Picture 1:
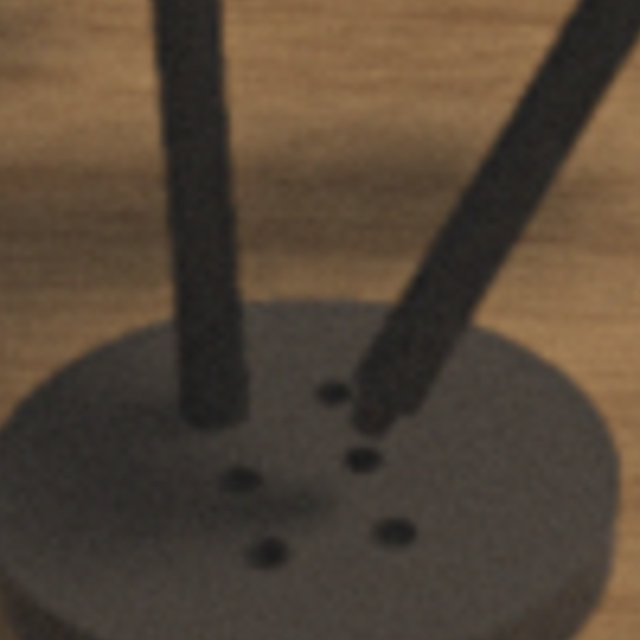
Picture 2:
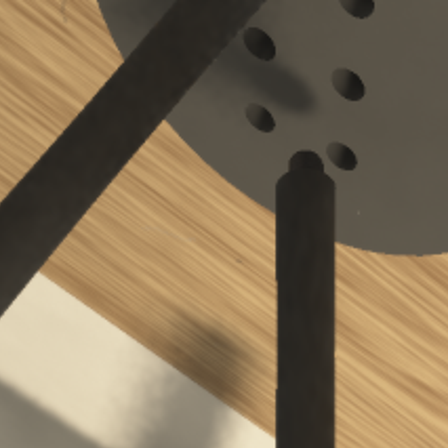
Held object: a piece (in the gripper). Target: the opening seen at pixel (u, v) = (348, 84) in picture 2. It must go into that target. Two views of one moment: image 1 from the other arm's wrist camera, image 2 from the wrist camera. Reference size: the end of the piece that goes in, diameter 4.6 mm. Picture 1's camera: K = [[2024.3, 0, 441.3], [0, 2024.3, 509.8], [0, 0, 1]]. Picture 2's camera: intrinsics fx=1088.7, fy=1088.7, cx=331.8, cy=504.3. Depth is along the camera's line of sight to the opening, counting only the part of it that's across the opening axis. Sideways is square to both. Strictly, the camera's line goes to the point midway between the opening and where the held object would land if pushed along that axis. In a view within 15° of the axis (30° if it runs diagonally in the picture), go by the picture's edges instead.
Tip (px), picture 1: (364, 427)
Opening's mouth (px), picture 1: (361, 459)
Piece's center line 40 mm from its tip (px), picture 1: (567, 88)
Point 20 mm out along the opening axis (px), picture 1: (357, 296)
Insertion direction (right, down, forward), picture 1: [-0.01, 0.80, 0.60]
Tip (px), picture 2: (305, 160)
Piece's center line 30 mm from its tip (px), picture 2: (305, 361)
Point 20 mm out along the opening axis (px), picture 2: (268, 191)
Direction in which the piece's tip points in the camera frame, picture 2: [-0.01, -0.92, 0.39]
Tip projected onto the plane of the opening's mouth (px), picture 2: (337, 117)
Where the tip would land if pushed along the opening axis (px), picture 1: (365, 495)

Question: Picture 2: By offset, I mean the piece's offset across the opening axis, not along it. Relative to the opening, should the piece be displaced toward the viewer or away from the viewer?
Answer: Toward the viewer

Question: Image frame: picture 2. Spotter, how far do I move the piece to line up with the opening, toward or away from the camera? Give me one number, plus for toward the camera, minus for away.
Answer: +6.2 mm

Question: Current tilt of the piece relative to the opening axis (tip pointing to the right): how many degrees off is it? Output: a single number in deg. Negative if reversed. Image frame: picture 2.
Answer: -27.5

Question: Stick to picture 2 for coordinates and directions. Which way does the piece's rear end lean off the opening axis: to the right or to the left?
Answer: Right
